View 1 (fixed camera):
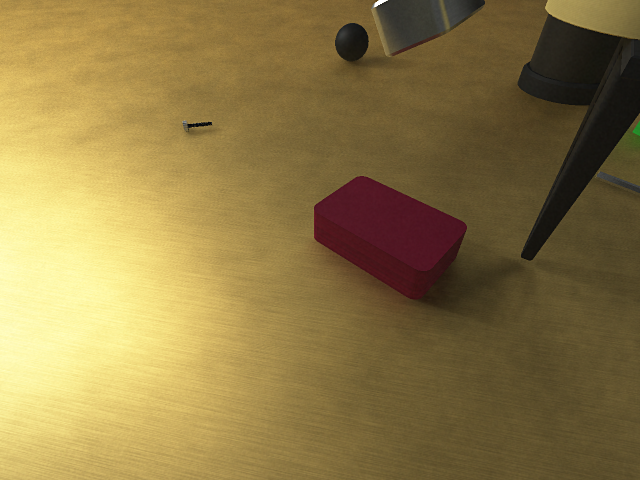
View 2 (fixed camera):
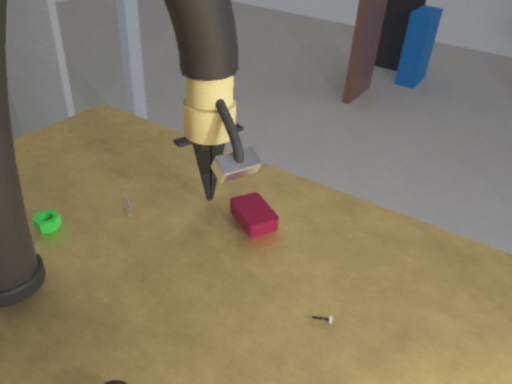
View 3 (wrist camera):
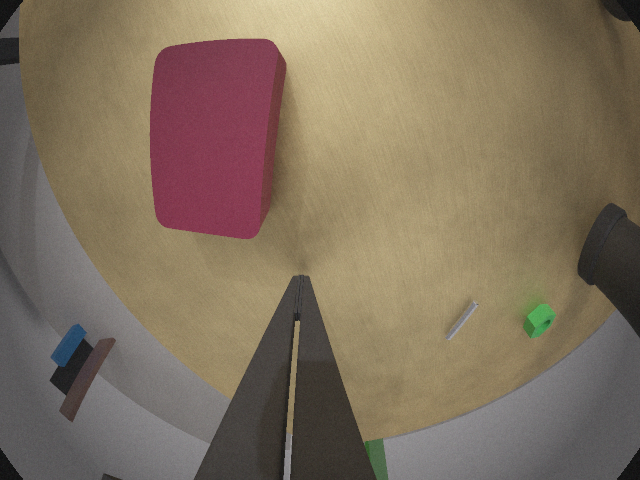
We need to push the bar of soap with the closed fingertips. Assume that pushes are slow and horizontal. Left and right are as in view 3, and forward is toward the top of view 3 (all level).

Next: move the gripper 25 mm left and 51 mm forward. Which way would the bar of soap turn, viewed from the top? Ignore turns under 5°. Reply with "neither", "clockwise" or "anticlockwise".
neither
